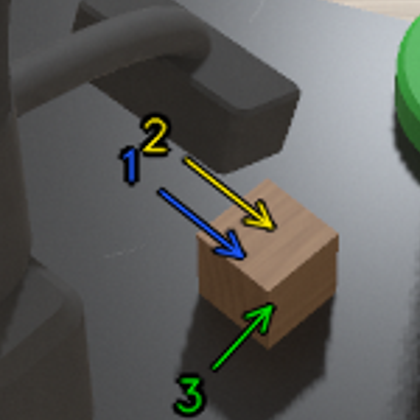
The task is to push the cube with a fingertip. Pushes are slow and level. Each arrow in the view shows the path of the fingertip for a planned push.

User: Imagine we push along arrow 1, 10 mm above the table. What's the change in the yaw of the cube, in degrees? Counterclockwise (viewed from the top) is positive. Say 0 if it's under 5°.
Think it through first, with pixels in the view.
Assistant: The push goes from (161, 191) to (241, 255).
In the view, it goes mostly right.
The center of mass is at (267, 263). Projected to the push's height, it's at (267, 276).
The push's line passes through the center of mass.
Pushing right, through the center of mass, slides it with almost no turn.
Answer: 0
